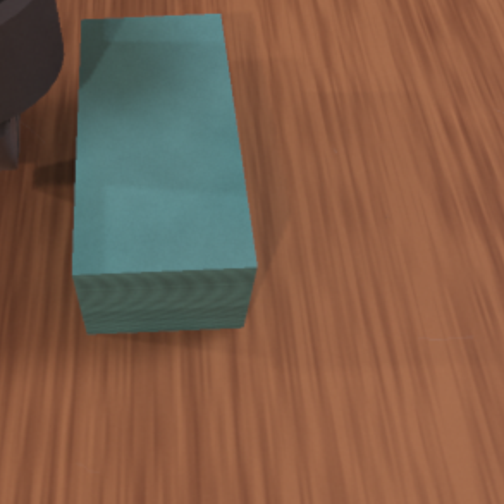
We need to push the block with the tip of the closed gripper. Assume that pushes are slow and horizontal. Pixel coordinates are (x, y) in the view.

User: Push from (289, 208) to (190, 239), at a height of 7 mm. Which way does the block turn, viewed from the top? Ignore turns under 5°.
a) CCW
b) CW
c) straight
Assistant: b
